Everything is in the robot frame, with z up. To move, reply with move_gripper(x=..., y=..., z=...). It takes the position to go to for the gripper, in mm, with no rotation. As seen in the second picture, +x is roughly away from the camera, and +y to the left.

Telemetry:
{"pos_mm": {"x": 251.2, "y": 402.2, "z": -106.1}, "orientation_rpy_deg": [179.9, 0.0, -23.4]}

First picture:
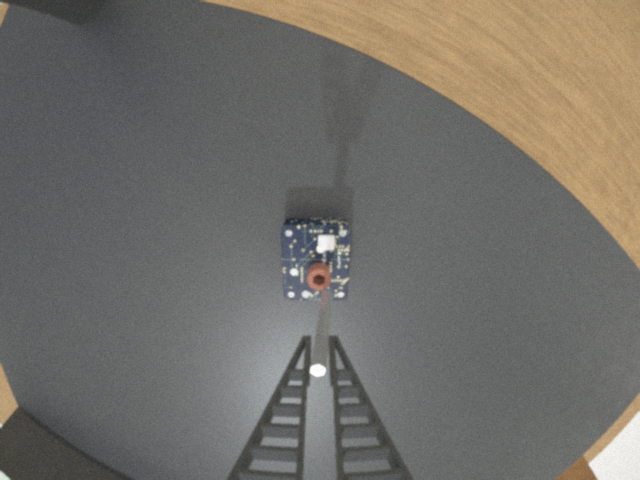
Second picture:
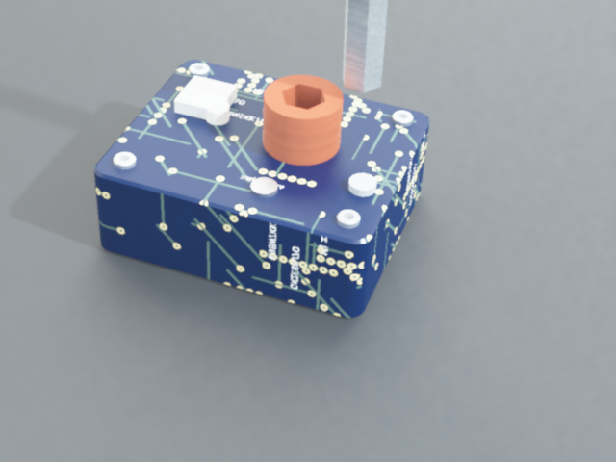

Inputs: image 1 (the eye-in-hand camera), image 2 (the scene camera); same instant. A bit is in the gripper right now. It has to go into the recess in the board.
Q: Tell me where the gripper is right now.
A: {"x": 251.2, "y": 402.2, "z": -106.1}

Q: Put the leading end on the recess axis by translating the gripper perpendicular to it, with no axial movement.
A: move_gripper(x=250.3, y=413.9, z=-106.1)

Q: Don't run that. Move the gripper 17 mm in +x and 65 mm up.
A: move_gripper(x=268.2, y=402.2, z=-41.1)
